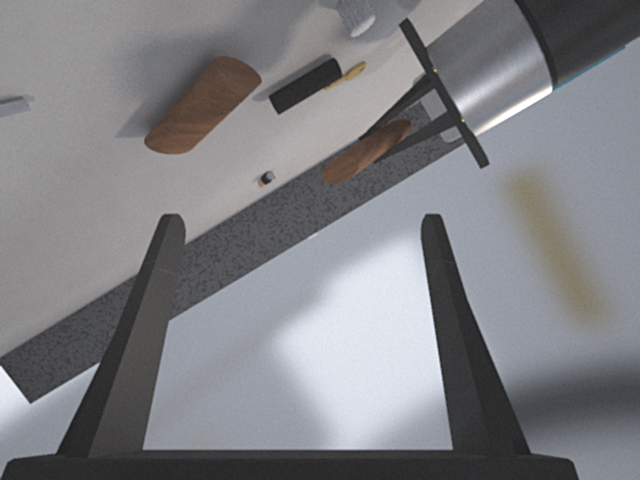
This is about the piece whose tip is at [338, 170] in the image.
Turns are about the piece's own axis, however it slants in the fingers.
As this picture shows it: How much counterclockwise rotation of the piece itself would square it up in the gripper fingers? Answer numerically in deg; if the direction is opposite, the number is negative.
+4
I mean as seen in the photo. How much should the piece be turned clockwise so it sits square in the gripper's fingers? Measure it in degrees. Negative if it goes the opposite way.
-4
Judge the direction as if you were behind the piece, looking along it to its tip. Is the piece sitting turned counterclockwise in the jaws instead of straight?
yes
